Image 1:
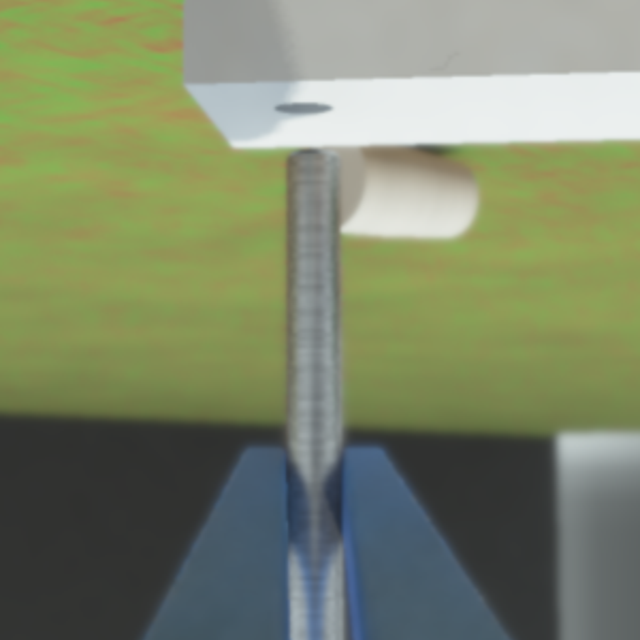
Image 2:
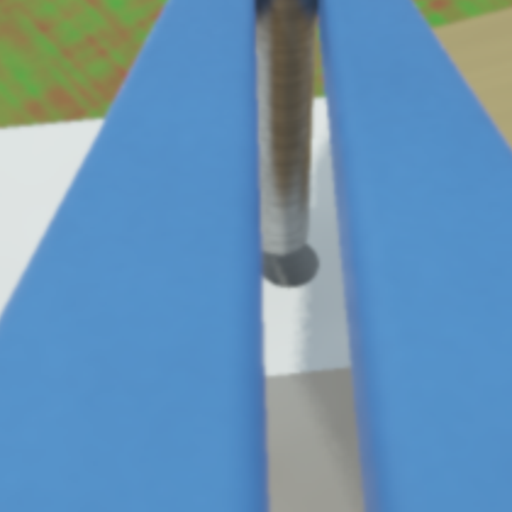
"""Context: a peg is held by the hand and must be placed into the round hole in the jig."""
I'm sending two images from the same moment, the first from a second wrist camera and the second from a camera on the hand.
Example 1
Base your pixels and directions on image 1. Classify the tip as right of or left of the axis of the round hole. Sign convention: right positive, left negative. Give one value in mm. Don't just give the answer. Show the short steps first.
Tip at (313, 152), round hole at (304, 108)
Gap along the axis ≈ 3.3 mm
Pushed straight in, it lands at (313, 108)
Its miss has a component of 9.3 px right
Scale that way ≈ 13.63 px/mm
Offset = 9.3 / 13.63 = 0.7 mm
Answer: 0.7
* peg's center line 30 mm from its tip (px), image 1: (314, 564)
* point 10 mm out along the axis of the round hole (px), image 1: (304, 243)
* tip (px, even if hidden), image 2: (279, 234)
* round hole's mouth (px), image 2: (288, 263)
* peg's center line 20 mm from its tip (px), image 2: (284, 41)
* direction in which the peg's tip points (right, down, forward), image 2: [0.00, 0.76, 0.65]
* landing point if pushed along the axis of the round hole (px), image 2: (279, 263)

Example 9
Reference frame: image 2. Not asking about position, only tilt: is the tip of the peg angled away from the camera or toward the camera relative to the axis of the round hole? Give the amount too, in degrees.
0°
